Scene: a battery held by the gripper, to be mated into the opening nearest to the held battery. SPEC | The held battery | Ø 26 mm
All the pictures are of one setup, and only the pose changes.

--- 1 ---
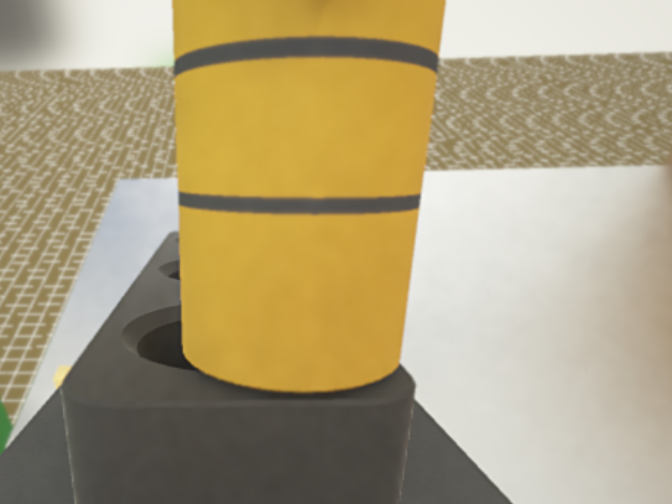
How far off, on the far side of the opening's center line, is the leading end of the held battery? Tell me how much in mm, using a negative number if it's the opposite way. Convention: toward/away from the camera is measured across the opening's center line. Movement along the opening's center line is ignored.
-9.6
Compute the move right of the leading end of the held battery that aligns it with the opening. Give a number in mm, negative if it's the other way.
-7.2
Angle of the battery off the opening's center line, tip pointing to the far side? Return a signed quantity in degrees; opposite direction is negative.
0
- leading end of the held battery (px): (289, 348)
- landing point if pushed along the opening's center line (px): (288, 355)

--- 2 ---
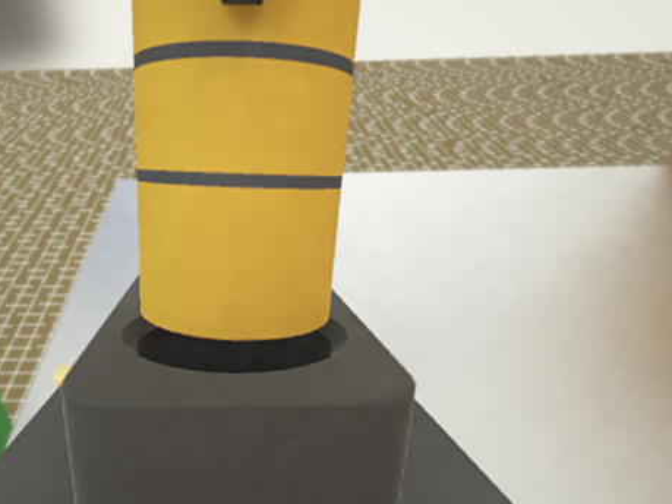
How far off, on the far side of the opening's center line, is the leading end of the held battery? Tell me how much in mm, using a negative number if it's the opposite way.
0.0
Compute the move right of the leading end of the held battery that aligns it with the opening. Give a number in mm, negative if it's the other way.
0.0
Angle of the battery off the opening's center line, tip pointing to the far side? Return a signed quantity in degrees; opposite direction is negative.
0
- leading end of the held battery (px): (234, 311)
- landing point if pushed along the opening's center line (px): (234, 329)

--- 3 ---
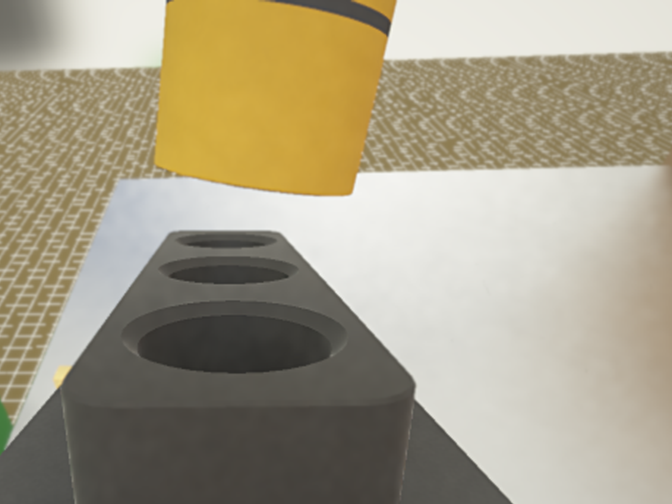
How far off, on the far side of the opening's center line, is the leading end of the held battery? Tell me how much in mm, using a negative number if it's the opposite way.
1.7
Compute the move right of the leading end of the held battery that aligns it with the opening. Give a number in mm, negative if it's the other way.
-2.4
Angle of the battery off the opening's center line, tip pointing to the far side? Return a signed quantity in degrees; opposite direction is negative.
4
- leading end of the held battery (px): (253, 179)
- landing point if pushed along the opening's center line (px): (251, 325)

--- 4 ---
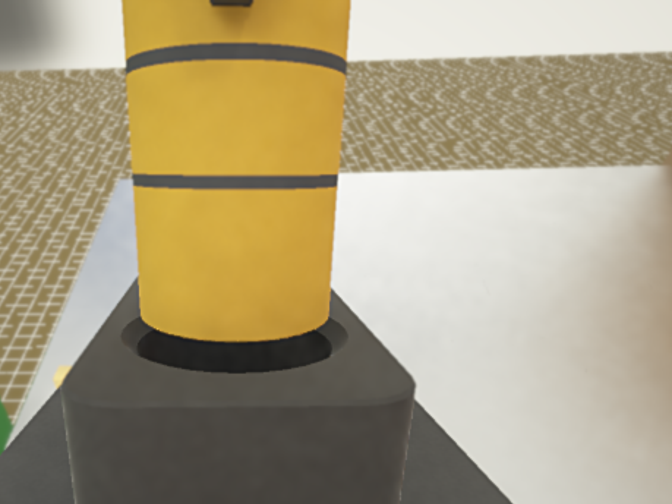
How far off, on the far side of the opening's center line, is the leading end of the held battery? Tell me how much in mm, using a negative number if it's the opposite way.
0.0
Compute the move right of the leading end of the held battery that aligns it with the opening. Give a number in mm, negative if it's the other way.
0.0
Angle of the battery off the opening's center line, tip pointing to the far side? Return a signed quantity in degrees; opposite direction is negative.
0
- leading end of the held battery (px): (234, 312)
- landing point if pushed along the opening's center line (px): (234, 329)

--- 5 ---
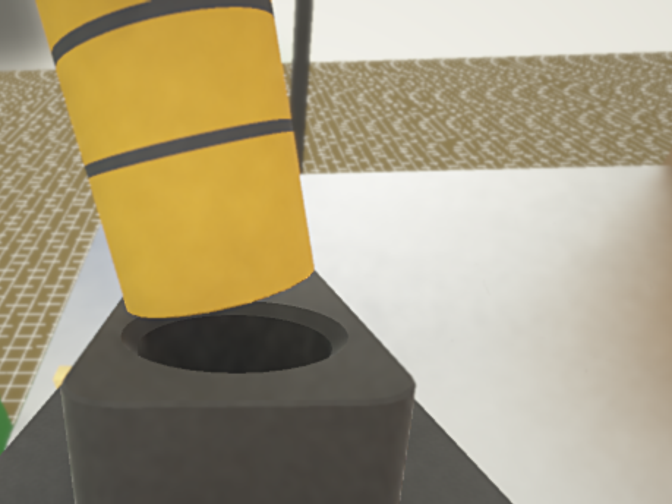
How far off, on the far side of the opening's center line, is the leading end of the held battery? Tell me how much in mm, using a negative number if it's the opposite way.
-0.4
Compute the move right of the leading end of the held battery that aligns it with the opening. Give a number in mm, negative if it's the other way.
2.0
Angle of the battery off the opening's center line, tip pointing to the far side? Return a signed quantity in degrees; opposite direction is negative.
0
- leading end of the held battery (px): (220, 286)
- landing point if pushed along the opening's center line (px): (220, 330)

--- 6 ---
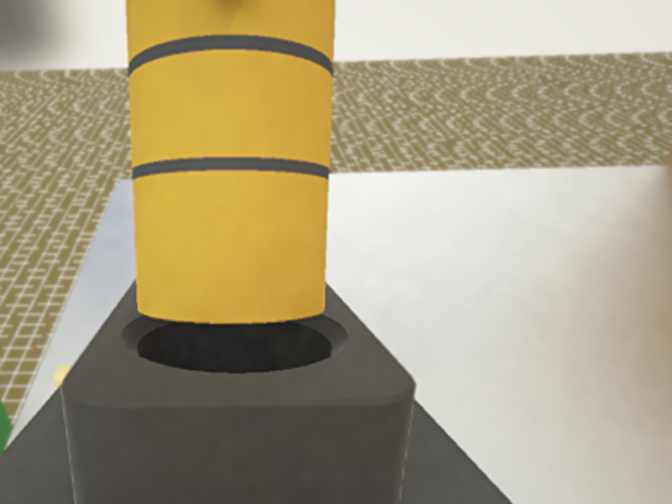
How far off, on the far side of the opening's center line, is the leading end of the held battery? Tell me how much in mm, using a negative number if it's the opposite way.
0.6
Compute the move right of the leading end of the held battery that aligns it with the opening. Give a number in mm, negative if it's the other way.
0.5
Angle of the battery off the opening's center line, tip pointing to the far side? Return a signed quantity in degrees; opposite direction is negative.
-8
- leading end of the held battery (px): (231, 309)
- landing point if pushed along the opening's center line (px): (231, 328)

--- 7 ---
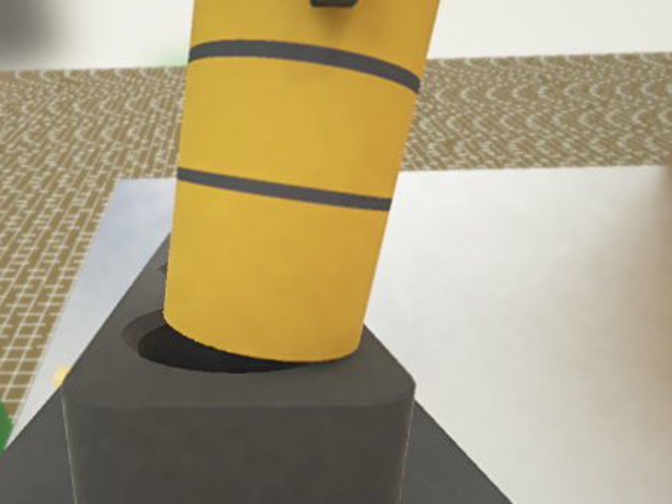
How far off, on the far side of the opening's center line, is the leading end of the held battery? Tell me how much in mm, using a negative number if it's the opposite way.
-3.5
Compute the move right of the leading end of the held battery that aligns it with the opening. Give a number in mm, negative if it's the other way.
-3.6
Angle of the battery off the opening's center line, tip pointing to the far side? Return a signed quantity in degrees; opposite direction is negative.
0
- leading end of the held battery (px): (260, 325)
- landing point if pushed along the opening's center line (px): (260, 337)
